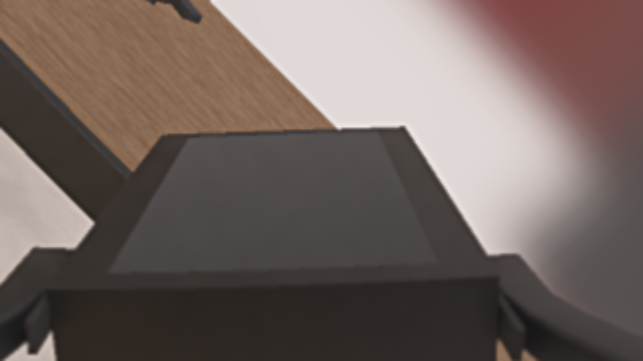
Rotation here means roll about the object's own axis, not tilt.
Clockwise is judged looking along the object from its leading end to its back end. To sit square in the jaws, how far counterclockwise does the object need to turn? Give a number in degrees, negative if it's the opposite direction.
3.1
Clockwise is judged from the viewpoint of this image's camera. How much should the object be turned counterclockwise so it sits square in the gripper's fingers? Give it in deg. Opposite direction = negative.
-3.1
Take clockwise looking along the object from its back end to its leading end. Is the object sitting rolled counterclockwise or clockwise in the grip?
counterclockwise
